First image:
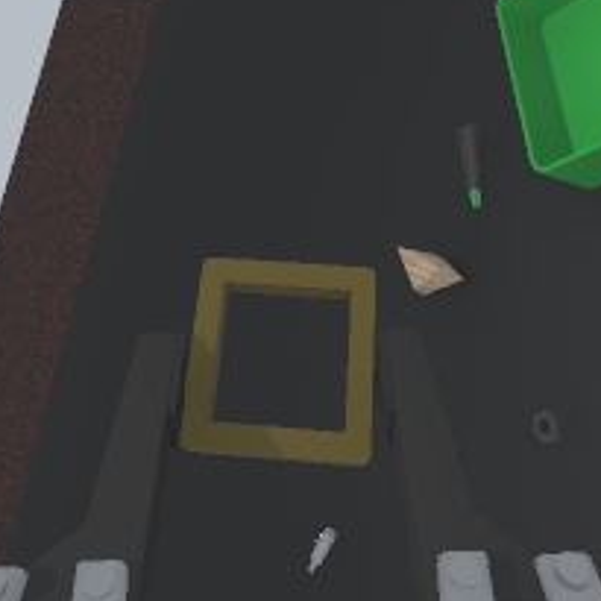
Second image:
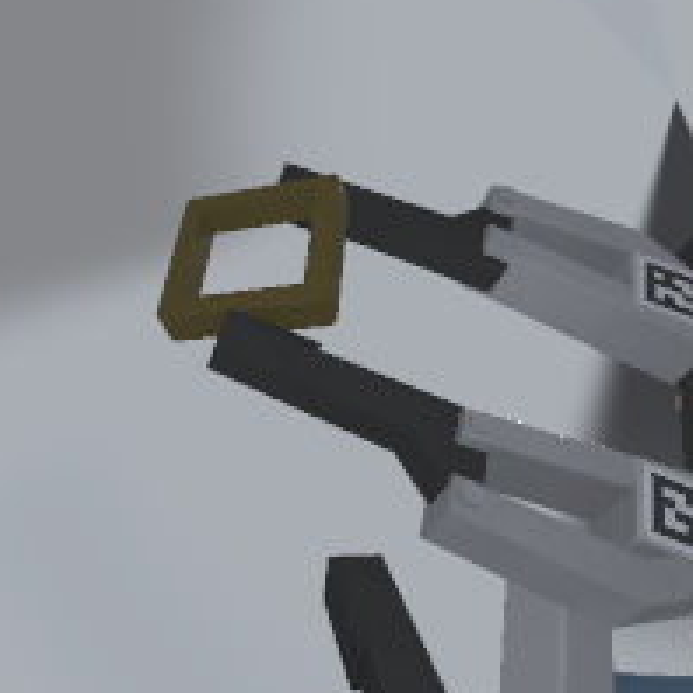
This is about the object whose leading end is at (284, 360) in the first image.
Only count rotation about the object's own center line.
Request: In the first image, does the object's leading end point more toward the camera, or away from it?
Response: away

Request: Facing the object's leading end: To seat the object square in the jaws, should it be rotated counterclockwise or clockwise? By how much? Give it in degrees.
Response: clockwise, 6.0°

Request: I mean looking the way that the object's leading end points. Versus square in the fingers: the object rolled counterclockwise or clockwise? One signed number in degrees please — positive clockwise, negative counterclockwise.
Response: 6.0

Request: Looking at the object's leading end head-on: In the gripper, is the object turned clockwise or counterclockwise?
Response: counterclockwise

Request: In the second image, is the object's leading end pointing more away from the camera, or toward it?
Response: toward
